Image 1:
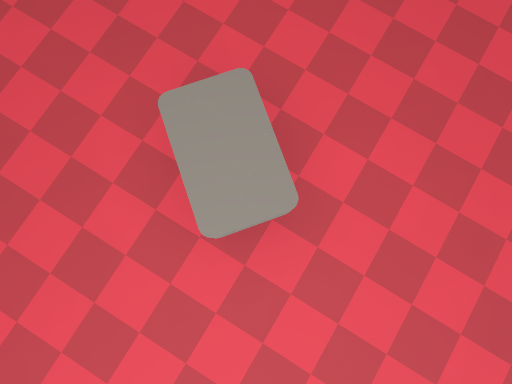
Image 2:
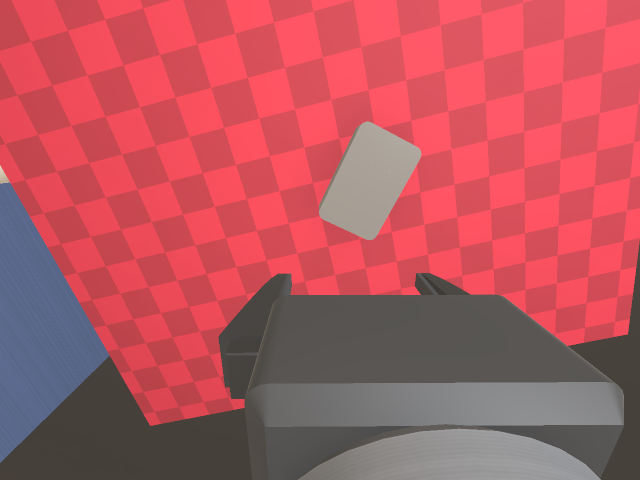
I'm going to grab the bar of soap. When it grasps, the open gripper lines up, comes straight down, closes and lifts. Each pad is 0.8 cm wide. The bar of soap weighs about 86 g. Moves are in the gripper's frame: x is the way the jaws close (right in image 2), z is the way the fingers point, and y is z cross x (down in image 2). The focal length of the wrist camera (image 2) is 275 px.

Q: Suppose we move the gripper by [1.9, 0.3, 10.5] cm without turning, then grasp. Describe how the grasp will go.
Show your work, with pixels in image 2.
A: Open fingertips: [324, 229] and [395, 229]
Their height above the table: 1.5 cm
Way in: clear.
The fingers overlap it by 0.9 cm from their tips.
They only catch its edge, so the first finger pushes it aside.
Answer: A finger catches its edge, and pushes it aside.
